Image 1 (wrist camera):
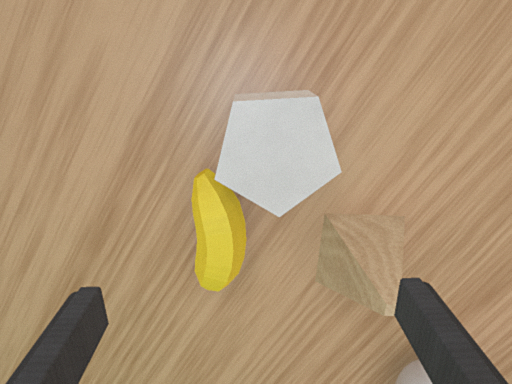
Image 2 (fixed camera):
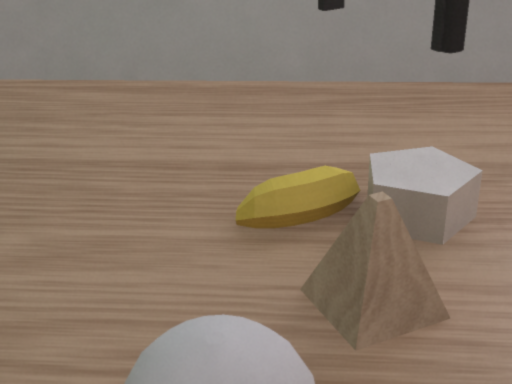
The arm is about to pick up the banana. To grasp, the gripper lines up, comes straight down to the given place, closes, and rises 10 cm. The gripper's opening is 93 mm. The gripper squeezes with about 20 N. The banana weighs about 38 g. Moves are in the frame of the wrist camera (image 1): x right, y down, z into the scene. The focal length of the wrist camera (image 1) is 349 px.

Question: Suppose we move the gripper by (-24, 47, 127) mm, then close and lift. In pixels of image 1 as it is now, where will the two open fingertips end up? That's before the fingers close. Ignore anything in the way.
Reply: (150, 313) and (286, 309)

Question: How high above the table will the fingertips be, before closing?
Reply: 15 mm

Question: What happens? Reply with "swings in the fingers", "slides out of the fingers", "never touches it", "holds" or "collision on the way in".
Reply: never touches it
